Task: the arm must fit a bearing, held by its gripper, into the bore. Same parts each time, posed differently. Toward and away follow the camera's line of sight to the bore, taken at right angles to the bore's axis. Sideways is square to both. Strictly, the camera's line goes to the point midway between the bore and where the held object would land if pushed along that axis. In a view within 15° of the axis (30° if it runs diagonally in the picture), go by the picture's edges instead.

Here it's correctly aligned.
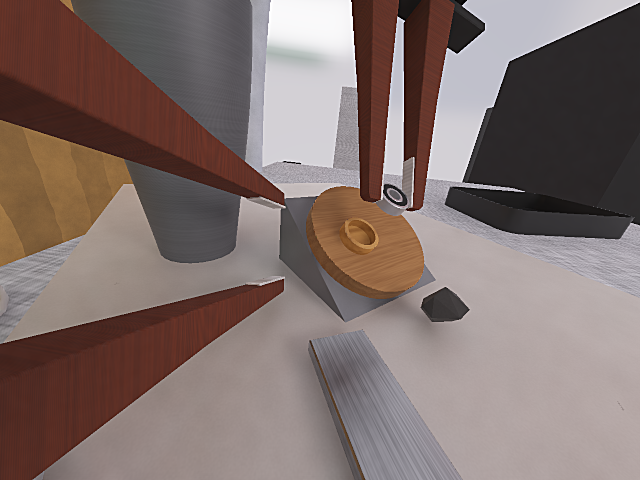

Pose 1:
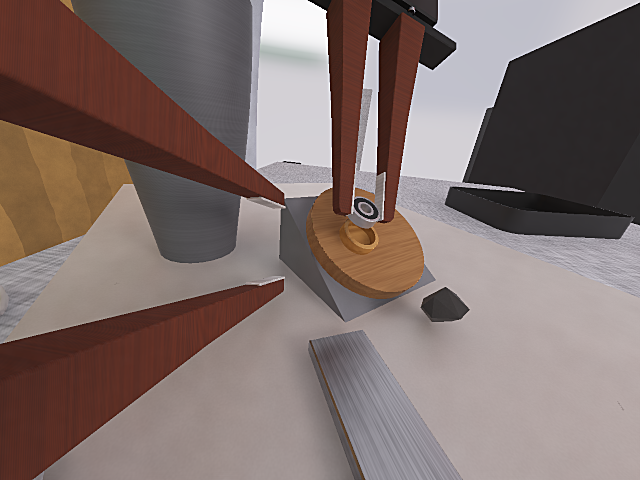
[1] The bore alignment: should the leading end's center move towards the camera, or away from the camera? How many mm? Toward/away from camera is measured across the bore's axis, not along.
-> Away, 5.2 mm
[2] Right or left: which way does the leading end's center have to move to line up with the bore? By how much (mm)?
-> Right, 6.6 mm
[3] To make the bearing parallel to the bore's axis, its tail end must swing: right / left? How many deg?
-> Right, 1.0°
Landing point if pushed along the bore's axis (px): (349, 229)

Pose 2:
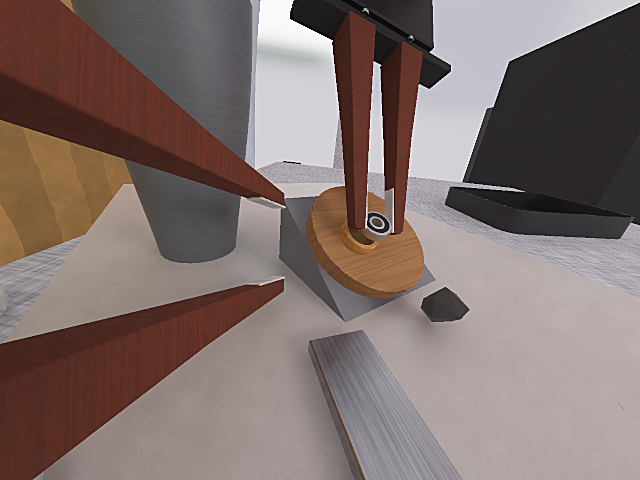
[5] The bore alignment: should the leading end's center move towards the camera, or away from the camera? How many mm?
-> Towards, 3.3 mm
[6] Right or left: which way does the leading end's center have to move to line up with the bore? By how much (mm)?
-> Left, 3.4 mm
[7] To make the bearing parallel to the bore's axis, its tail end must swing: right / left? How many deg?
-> Right, 6.8°
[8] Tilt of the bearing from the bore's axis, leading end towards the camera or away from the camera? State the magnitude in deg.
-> Away, 6.0°
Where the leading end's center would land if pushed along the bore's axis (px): (368, 233)

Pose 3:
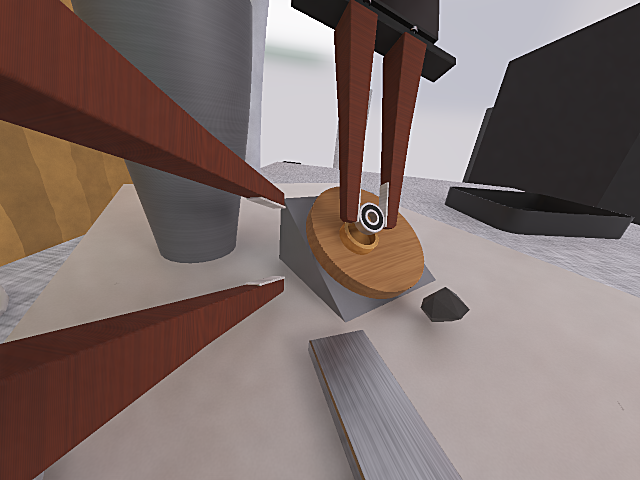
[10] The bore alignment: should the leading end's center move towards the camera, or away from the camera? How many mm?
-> Towards, 2.5 mm
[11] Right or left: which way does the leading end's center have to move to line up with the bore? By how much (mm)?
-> Right, 2.5 mm
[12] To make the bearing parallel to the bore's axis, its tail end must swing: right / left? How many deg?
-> Left, 14.3°
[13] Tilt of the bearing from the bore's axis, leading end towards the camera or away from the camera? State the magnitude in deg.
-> Away, 15.0°
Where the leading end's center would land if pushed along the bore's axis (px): (360, 227)

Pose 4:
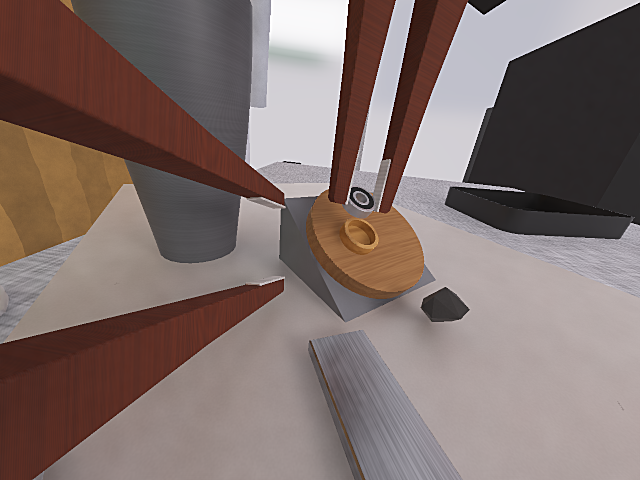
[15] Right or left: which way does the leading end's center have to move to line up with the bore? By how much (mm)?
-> Right, 11.9 mm
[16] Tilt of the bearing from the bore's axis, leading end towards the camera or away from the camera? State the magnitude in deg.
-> Away, 2.4°
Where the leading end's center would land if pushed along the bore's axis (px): (341, 224)

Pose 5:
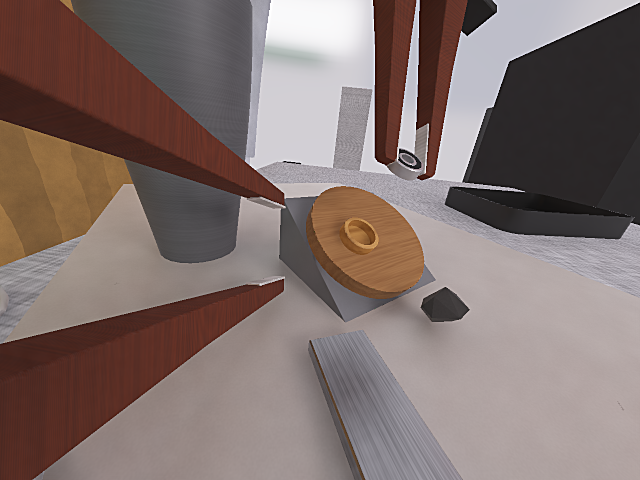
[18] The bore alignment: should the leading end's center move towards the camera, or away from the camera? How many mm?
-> Towards, 9.4 mm
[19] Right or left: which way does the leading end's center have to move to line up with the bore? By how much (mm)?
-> Right, 5.9 mm
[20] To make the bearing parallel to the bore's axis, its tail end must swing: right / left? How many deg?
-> Right, 4.0°
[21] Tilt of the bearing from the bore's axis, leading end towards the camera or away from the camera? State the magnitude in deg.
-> Away, 3.2°
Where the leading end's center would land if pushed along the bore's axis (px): (360, 218)

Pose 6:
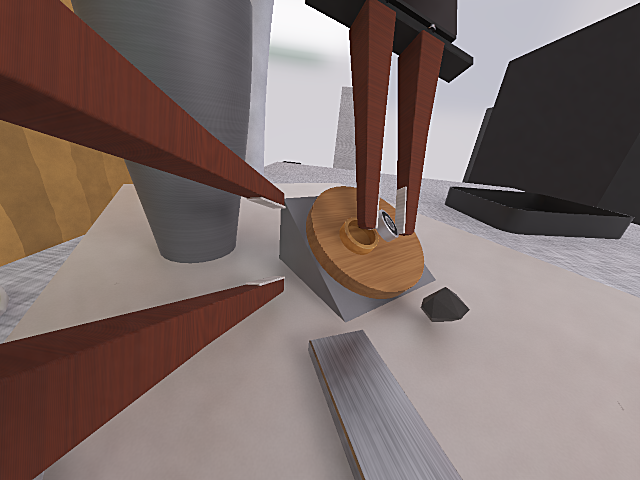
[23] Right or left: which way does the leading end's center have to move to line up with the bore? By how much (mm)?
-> Left, 6.3 mm
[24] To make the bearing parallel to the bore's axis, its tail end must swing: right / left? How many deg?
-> Left, 15.9°
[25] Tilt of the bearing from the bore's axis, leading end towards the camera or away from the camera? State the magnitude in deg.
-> Towards, 18.4°
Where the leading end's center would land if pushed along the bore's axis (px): (370, 239)

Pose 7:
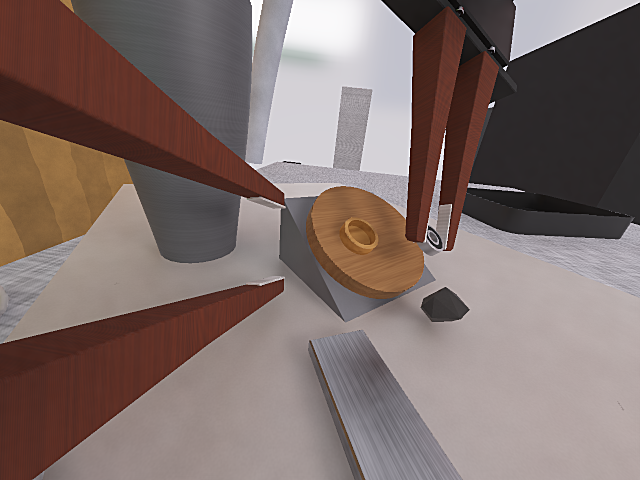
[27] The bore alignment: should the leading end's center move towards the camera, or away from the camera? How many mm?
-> Towards, 16.4 mm
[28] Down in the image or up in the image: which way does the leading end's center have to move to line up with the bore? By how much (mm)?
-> Up, 28.1 mm
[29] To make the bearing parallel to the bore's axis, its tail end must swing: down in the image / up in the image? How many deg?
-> Up, 8.4°
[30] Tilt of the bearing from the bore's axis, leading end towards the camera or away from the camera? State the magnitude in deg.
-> Towards, 4.3°
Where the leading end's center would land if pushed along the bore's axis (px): (408, 254)
